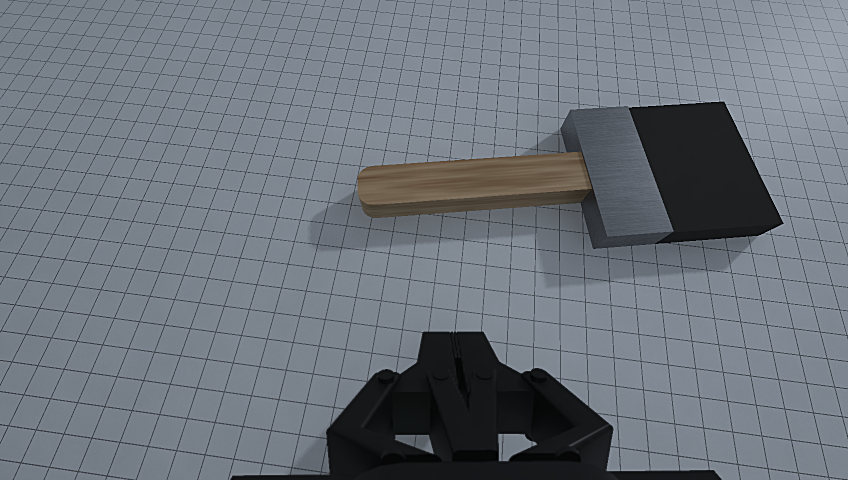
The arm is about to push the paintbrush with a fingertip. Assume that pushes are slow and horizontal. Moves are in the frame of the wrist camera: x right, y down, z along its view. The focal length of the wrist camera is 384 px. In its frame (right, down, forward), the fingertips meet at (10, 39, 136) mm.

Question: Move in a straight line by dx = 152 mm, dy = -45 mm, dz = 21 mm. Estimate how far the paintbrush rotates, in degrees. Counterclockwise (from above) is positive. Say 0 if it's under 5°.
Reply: 0

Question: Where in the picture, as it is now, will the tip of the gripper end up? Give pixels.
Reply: (823, 223)

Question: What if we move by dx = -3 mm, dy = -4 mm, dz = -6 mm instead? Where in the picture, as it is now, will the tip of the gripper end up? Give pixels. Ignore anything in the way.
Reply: (444, 343)

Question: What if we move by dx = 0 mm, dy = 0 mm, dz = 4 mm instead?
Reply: (451, 346)
